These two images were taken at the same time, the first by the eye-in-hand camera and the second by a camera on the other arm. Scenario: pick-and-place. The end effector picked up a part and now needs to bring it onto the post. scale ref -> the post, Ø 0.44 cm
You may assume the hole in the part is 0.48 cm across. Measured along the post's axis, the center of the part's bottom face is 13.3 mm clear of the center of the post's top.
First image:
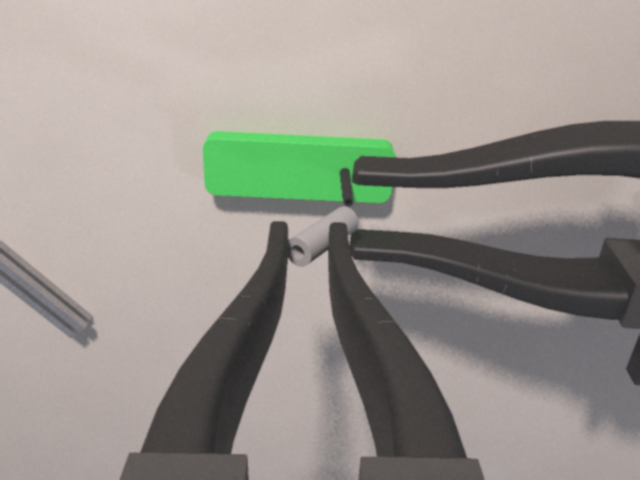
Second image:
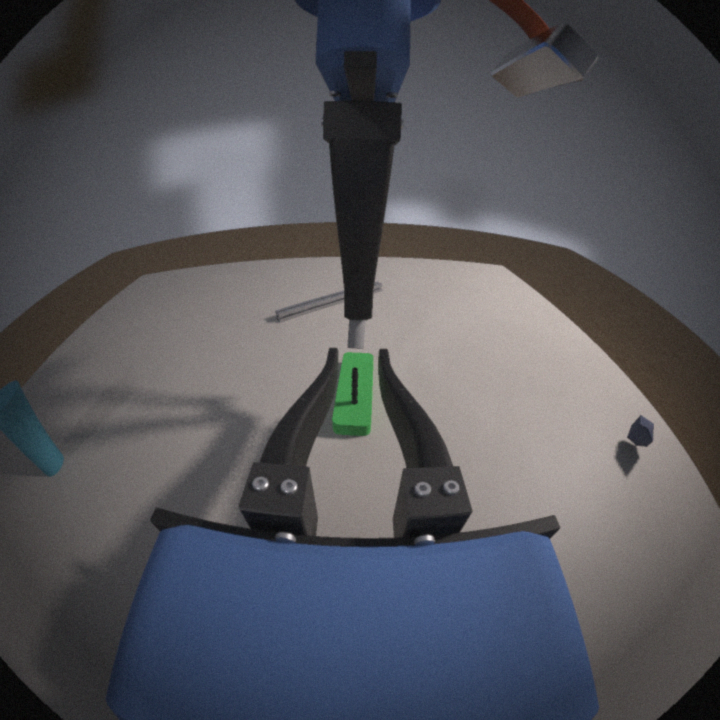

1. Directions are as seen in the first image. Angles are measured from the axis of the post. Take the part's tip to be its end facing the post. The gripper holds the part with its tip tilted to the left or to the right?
The tip is tilted to the right.
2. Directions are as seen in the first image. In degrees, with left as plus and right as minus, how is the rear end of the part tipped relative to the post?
+32.8°
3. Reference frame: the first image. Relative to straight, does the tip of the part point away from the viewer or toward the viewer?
away
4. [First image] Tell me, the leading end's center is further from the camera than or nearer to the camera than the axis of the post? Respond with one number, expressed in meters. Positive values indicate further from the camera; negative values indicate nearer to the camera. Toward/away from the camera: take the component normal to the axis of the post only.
-0.0003
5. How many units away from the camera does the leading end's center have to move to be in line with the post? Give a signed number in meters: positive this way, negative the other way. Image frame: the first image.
0.0003
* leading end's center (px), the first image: x=346, y=219
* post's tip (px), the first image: x=348, y=202
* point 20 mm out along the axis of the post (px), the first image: x=351, y=229
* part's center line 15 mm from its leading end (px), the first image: x=321, y=236
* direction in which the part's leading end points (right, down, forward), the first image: [0.56, -0.38, 0.74]
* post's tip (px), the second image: x=355, y=368
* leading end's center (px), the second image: x=355, y=348
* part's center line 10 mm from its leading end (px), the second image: x=356, y=330
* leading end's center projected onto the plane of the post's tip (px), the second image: x=355, y=367
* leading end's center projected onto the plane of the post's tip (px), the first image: x=344, y=202
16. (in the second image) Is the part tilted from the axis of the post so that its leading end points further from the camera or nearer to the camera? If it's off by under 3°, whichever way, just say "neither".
nearer
